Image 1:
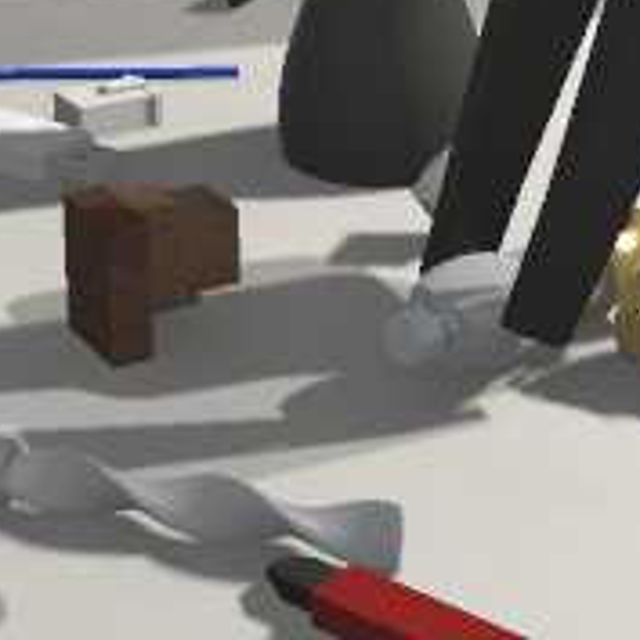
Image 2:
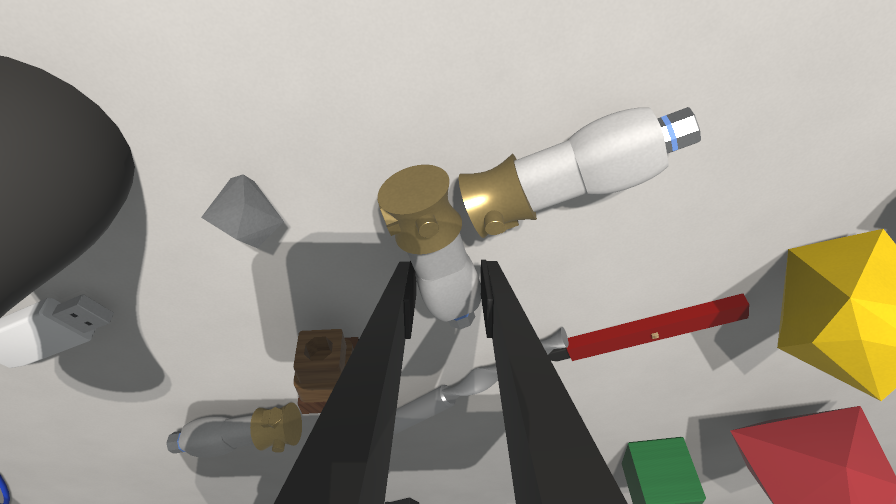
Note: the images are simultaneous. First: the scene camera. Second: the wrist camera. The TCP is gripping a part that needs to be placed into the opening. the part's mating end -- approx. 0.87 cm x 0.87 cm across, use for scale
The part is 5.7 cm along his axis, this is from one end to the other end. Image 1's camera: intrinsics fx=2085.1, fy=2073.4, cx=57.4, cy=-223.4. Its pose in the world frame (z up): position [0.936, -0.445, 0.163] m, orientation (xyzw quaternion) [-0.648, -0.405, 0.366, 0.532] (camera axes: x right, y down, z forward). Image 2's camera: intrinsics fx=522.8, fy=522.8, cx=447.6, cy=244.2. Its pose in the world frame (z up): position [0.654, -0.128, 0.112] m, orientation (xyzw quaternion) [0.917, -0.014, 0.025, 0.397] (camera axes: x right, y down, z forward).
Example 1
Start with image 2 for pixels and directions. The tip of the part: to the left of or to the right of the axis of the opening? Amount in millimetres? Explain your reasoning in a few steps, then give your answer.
Tip at (461,317), opening at (318,348)
Gap along the axis ≈ 8.1 mm
Pushed straight in, it lands at (461,331)
Its miss has a component of 143.8 px to the right
Scale that way ≈ 3.01 px/mm
Offset = 143.8 / 3.01 = 47.8 mm
So: 47.8 mm right
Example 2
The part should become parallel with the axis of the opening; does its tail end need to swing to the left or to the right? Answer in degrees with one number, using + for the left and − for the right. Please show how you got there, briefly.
Tip at (461,317)
50 mm back along its center line: (421,209)
If it were straight, that would be at (464,205)
The difference has a component of 42.2 px to the left
At about 3.82 px/mm, that's 42.2 / 3.82 = 11.0 mm
Its tail end leans asin(11.0 / 50) = 13° that way, so its tip points to the right
So: -13
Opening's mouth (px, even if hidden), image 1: (220,232)
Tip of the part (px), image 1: (402,340)
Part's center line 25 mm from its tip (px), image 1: (505,299)
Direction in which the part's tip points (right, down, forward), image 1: [-0.80, 0.13, -0.59]
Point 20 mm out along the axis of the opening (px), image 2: (306,312)
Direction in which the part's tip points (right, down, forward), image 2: [0.23, 0.66, 0.71]
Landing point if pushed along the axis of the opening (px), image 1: (360,351)
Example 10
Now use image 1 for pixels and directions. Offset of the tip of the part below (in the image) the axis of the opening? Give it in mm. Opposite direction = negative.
24.6
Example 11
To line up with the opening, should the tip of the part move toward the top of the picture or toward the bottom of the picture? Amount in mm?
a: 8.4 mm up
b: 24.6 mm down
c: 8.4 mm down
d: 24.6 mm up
d
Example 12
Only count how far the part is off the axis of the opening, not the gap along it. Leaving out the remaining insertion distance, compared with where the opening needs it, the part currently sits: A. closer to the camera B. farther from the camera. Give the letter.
A
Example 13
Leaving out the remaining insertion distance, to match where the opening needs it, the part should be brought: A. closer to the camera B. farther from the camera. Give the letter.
B
